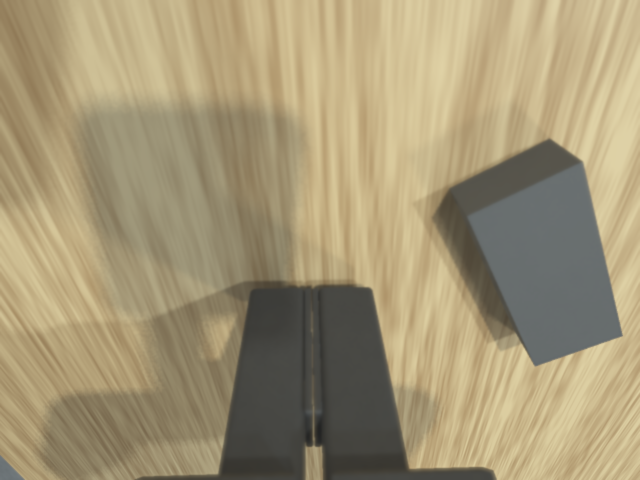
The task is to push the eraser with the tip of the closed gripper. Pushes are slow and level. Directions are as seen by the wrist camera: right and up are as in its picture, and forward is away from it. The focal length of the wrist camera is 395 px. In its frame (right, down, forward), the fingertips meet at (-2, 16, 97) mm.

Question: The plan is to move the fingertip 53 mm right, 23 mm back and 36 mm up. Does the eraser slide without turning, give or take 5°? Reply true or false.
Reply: false

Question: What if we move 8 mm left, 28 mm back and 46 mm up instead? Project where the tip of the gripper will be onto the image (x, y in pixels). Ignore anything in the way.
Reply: (260, 71)

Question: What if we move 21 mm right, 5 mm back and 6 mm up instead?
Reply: (402, 284)

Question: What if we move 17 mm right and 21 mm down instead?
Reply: (381, 388)
